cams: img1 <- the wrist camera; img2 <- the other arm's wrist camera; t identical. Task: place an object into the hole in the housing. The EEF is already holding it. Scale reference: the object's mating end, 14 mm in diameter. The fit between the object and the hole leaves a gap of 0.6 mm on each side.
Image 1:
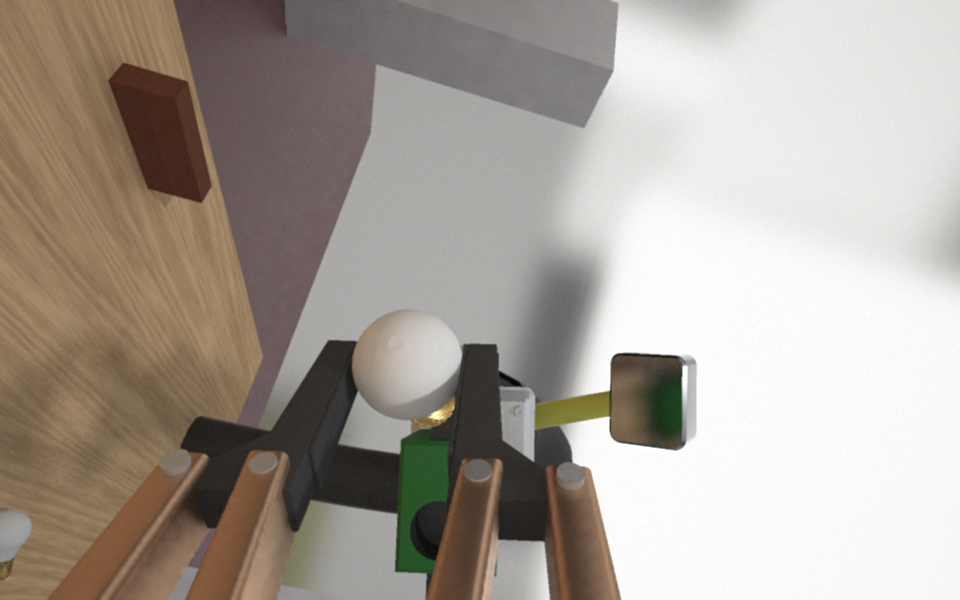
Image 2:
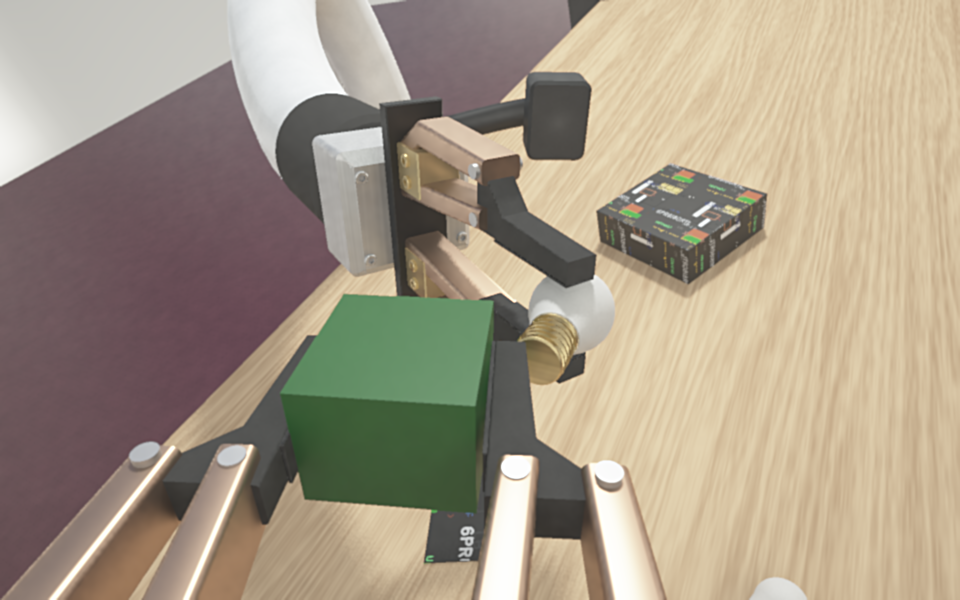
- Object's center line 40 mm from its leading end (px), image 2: (581, 296)
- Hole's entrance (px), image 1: (438, 530)
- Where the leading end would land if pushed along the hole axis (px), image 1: (431, 402)
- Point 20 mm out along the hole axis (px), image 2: (415, 307)
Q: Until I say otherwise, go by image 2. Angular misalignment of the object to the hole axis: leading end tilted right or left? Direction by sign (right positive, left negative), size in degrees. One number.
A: -19
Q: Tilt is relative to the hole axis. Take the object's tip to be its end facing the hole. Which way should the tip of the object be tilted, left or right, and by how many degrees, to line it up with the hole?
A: Right, 19 degrees
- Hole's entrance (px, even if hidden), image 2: (398, 349)
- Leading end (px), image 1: (430, 403)
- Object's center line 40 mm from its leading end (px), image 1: (398, 346)
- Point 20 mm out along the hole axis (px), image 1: (427, 553)
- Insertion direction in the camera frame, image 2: [-0.10, 0.50, -0.86]
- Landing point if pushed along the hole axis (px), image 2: (535, 367)
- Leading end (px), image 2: (535, 362)
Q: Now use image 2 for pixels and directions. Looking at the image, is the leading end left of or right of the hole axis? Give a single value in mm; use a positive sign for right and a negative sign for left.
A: 33.3
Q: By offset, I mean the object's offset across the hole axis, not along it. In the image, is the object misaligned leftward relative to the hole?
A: No
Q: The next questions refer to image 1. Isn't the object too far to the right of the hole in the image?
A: No
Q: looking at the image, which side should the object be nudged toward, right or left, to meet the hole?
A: right
